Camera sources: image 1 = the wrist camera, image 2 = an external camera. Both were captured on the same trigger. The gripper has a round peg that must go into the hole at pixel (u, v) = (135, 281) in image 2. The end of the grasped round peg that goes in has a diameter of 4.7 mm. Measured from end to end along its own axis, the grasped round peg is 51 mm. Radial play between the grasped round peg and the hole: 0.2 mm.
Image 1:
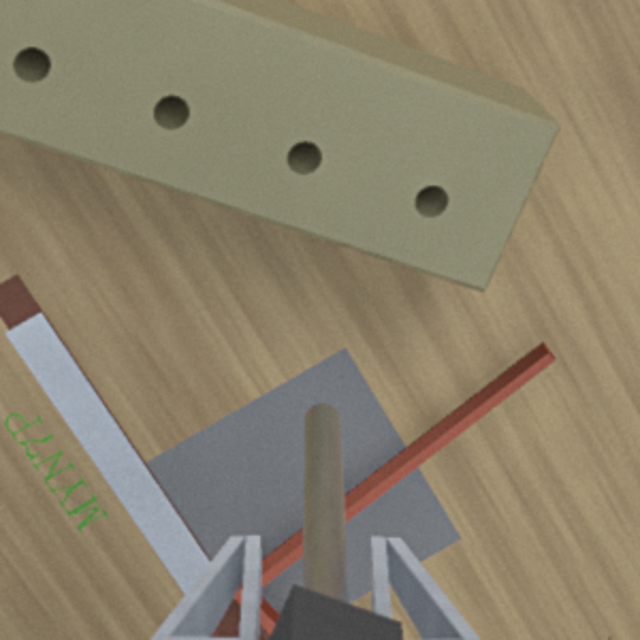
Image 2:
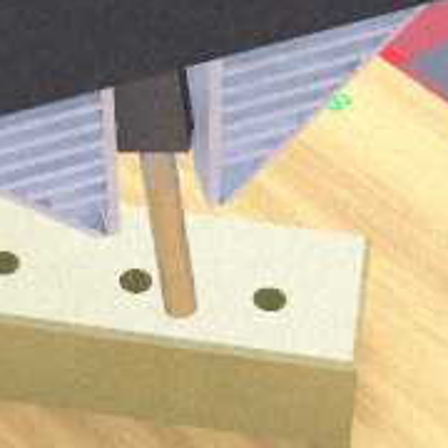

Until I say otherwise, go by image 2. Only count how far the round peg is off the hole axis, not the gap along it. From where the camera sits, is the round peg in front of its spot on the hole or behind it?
in front
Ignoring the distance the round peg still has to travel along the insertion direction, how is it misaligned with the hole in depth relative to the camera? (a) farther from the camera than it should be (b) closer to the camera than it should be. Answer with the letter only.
b
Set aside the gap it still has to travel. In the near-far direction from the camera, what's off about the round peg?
It's too near the camera.
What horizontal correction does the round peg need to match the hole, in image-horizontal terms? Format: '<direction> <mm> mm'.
left 6.6 mm
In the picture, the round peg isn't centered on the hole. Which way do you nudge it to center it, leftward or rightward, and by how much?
Leftward, 6.6 mm
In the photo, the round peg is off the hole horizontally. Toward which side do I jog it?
The left side
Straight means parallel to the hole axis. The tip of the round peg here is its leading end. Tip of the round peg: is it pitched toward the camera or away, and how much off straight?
Away, 3.1°
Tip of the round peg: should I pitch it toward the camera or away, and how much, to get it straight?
Toward, 3.1°
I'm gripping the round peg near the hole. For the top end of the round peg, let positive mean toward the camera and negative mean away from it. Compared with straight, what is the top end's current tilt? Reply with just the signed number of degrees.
3.1
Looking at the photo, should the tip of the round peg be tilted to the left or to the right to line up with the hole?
To the left.
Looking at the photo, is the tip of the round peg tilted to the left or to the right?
To the right.
